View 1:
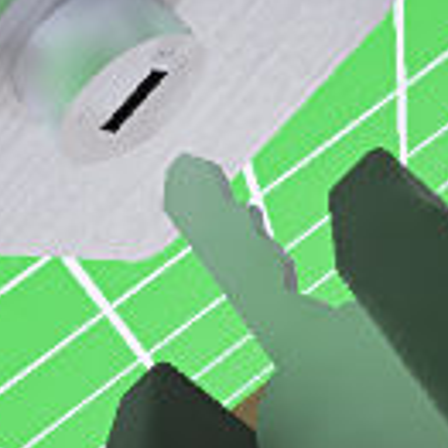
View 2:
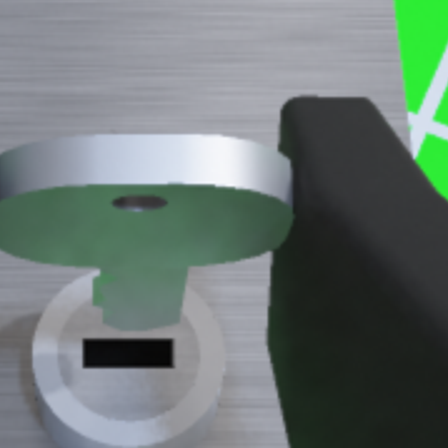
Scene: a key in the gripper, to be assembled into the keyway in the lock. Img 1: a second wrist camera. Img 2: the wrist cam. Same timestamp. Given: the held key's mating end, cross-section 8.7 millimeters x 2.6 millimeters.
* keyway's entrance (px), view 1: [133, 101]
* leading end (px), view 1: [181, 163]
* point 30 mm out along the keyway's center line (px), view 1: [298, 301]
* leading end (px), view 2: [133, 317]
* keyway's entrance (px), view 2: [128, 353]
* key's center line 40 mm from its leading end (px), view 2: [138, 197]
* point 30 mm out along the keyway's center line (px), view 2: [134, 224]
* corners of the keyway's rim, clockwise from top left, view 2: [82, 338], [173, 338], [174, 368], [82, 368]
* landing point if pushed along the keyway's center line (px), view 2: [131, 353]
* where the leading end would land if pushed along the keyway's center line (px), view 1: [131, 103]
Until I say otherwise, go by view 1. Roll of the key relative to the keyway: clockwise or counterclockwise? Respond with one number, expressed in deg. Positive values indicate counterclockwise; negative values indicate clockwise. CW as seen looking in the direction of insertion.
0
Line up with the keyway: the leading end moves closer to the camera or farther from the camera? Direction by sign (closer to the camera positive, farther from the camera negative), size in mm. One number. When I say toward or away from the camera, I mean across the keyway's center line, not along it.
+0.1
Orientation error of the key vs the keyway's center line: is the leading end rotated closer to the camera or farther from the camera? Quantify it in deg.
farther, 10°
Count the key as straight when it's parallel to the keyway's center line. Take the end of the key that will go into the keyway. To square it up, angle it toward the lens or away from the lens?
Toward the lens
